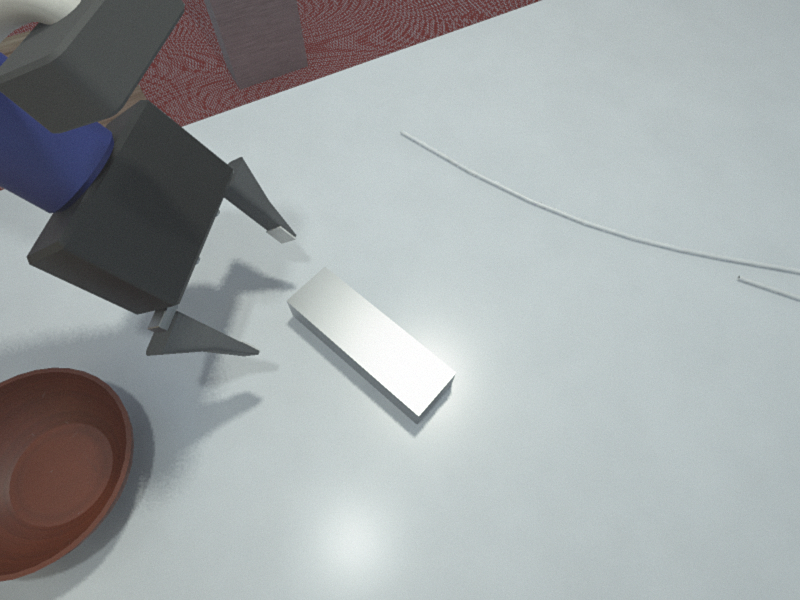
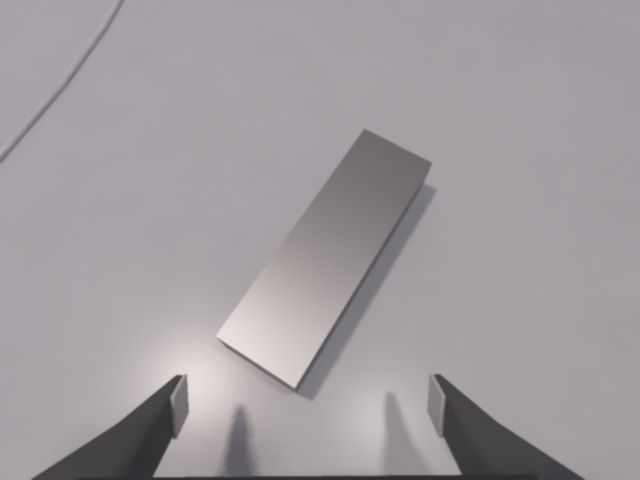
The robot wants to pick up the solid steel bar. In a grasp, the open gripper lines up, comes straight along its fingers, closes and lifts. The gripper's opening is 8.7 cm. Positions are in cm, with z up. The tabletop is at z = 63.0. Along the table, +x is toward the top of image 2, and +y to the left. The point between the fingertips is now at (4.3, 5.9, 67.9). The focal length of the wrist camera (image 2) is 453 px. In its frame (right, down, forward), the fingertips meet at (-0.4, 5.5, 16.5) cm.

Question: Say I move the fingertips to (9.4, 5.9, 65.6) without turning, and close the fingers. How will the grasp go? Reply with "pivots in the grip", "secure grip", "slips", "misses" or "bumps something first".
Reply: slips

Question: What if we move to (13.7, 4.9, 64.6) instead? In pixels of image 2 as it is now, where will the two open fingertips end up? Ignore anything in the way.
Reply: (246, 205) and (415, 206)

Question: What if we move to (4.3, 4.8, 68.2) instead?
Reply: (219, 392) and (461, 391)

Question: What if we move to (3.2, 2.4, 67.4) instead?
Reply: (286, 427) and (523, 426)

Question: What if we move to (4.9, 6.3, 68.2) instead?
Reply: (178, 375) and (418, 375)
